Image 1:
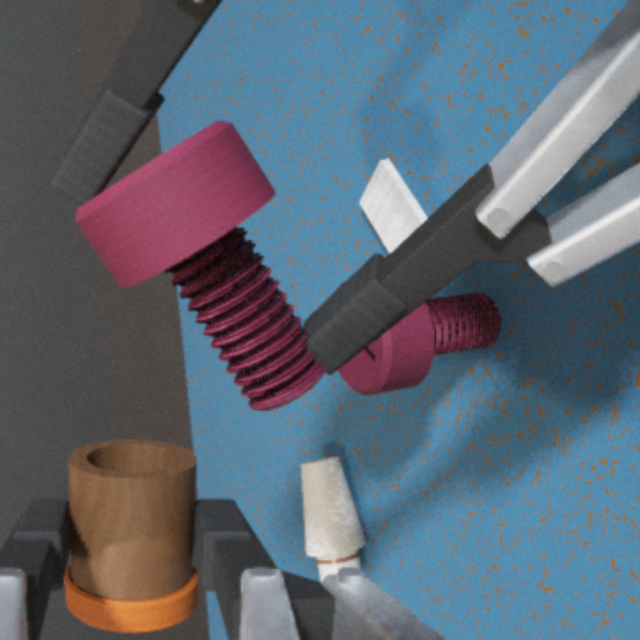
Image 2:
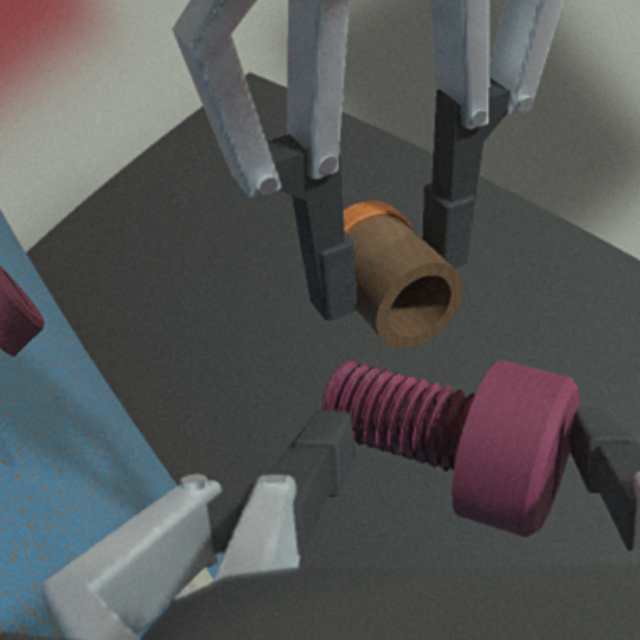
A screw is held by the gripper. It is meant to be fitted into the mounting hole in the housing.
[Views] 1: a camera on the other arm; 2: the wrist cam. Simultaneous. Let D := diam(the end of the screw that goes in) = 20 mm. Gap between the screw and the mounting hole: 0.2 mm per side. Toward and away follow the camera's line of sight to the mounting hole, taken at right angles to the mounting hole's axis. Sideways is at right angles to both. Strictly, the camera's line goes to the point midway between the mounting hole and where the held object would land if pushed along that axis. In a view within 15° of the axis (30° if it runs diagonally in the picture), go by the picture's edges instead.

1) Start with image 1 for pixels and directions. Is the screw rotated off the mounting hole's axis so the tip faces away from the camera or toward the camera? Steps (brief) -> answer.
If it were straight, the screw would be seen about 78° from end-on
It's seen about 71° from end-on
Its tail end leans 78 - 71 = 7° toward the camera, so its tip points away from the camera
Answer: away
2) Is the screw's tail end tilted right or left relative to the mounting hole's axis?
left
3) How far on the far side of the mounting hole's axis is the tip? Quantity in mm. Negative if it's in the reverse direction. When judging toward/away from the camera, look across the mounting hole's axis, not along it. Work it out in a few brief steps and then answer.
Image 1: tip at [289, 386], mounting hole at [132, 457]
Image 2: tip at [339, 397], mounting hole at [420, 306]
Let g be the gap along the axis, d the offset away from image 1's camera, and s the offset to the right in image 1
s ≈ 33.7 mm
In image 1 it looks 16.0 mm out along the axis: 0.95 g + 0.3 d - 0.03 s = 16.0
In image 2 it looks -30.3 mm across the axis (right is positive): -0.6 d - 0.8 s = -30.3
Solving: g = 16.1 mm, d = 5.6 mm
Answer: 5.6
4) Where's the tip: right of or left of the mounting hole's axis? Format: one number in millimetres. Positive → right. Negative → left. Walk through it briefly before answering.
Tip at [289, 386], mounting hole at [132, 457]
Gap along the axis ≈ 16.0 mm
Pushed straight in, it lands at [284, 456]
Its miss has a component of 151.8 px right
Scale that way ≈ 4.51 px/mm
Offset = 151.8 / 4.51 = 33.7 mm
Answer: 33.7
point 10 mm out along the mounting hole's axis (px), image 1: [133, 413]
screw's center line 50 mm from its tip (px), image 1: [165, 190]
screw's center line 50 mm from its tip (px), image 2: [530, 452]
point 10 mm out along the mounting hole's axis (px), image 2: [440, 326]
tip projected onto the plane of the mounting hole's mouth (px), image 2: [311, 360]
